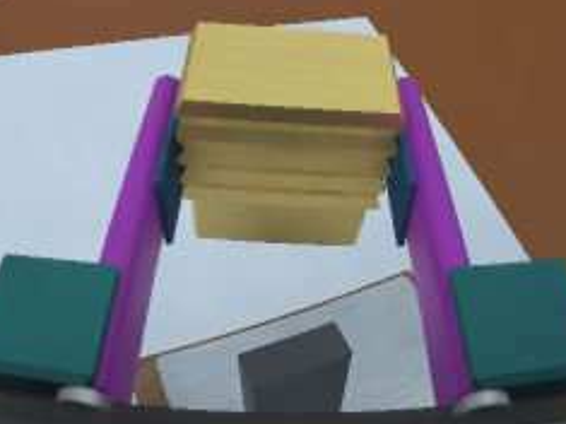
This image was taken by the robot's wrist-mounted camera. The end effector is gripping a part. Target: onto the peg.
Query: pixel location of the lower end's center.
(276, 206)
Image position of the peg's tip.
(295, 354)
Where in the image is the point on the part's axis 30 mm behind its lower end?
(289, 98)
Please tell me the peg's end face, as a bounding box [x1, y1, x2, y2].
[237, 320, 352, 389]
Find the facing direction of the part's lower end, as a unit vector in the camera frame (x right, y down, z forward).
[-0.08, 0.76, 0.65]
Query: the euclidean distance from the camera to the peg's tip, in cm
12.9 cm
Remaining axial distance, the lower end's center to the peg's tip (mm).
28 mm
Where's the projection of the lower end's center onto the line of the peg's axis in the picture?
(298, 277)
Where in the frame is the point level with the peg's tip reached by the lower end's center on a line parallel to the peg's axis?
(277, 289)
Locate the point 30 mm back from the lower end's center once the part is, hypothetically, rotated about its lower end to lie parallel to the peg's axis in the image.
(275, 80)
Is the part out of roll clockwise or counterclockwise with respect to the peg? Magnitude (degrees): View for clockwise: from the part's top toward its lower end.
Clockwise, 23 degrees
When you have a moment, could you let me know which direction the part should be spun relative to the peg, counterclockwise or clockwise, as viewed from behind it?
Counterclockwise
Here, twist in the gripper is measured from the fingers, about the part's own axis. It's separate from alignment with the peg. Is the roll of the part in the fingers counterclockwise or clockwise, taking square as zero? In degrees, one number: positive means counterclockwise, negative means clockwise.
0
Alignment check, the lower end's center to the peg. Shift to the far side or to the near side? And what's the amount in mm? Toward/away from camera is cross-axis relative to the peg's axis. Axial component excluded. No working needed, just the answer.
Near side, 17 mm
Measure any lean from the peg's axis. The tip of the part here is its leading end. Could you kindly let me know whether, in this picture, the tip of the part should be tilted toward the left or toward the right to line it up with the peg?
The tip should be tilted toward the right.
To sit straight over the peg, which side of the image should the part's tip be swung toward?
Right
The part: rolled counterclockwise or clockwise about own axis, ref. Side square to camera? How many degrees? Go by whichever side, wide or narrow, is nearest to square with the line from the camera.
Counterclockwise, 4 degrees
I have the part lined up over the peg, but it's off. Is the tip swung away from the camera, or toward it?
Away from the camera.
